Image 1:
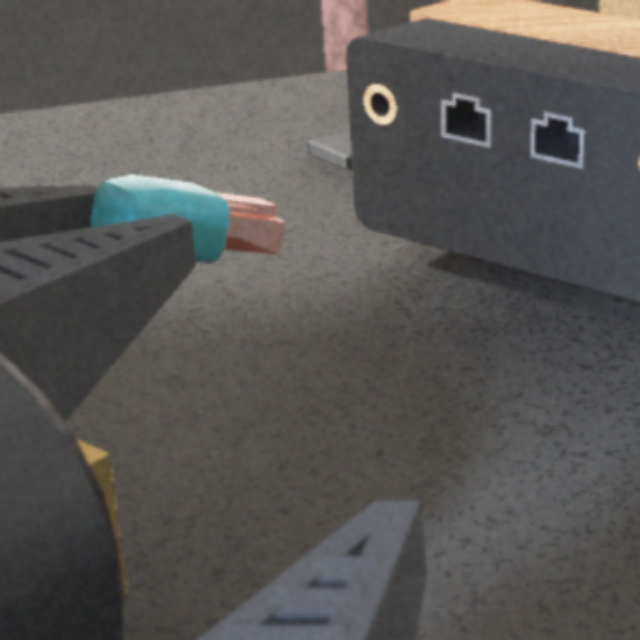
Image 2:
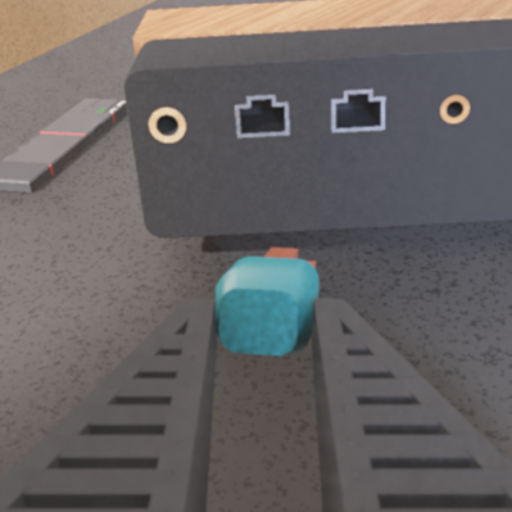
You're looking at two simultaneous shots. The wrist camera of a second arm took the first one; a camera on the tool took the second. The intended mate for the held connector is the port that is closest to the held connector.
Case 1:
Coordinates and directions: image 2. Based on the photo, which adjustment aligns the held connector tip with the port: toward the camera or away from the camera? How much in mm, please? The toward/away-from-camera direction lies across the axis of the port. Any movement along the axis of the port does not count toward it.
toward, 2.4 mm
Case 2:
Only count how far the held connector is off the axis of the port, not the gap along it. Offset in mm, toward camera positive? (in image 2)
-2.4 mm
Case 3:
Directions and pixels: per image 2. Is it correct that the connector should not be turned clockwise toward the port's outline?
Yes
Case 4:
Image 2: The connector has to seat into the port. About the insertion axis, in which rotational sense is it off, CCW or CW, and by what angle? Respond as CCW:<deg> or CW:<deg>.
CW:3
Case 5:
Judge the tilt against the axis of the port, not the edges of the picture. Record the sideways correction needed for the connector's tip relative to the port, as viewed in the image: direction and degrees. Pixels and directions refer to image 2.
Left, 8°
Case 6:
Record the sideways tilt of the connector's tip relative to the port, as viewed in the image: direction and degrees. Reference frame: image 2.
Right, 8°
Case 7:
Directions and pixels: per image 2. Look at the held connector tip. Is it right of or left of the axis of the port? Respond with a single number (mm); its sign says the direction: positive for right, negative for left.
+4.2
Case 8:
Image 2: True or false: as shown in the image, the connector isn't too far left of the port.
True
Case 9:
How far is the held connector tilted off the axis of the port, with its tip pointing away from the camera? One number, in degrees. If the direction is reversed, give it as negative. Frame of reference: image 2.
+20
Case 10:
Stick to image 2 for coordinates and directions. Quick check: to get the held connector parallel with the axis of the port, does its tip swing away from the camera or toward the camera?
toward
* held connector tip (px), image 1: [263, 229]
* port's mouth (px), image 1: [465, 123]
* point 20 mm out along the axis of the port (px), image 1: [417, 143]
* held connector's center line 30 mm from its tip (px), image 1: [133, 216]
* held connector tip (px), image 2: [284, 276]
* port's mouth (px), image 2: [262, 120]
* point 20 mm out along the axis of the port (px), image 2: [262, 148]
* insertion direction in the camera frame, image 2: [0.00, -0.51, 0.86]
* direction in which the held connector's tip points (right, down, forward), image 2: [0.14, -0.18, 0.97]
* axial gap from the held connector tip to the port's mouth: 77.1 mm
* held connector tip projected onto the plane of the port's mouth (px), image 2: [278, 128]
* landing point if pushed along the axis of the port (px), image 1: [479, 136]
